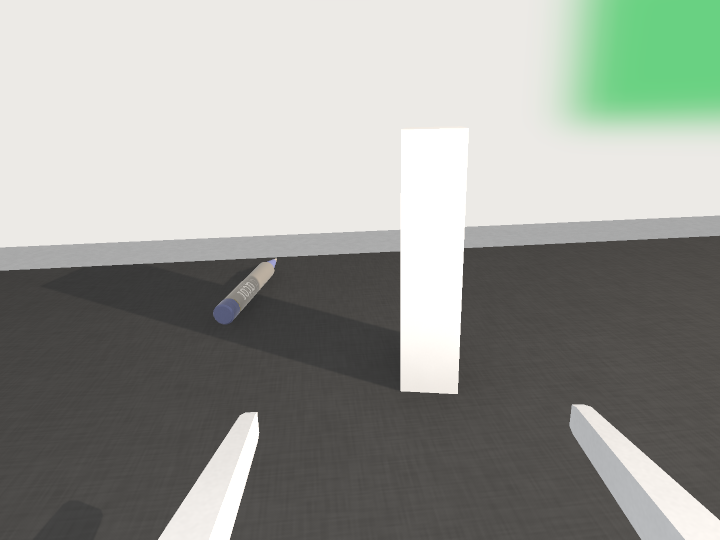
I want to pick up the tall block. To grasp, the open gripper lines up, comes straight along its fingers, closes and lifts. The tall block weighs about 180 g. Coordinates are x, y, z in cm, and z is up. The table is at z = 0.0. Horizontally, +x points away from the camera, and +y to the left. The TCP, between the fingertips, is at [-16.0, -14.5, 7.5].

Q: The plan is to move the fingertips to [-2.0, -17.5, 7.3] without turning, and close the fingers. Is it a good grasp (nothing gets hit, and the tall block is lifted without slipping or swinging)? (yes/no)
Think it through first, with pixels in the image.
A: Open fingertips: [382, 248] and [512, 245]
Their height above the table: 7.3 cm
Way in: clear.
The fingers overlap it by 0.9 cm from their tips.
Width at the pads: 2.8 cm
Once gripped, the pads press on it head-on.
Weight: about 180 g
Center of mass: [431, 256]
The pads can hold that.
Answer: yes

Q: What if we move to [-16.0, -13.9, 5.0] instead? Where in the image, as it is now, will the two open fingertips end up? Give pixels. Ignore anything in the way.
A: [239, 525] and [529, 518]

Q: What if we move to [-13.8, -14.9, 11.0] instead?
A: [284, 221] and [565, 214]

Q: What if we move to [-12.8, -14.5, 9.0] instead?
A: [278, 294] and [524, 288]

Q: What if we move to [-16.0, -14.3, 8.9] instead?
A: [243, 357] and [569, 349]
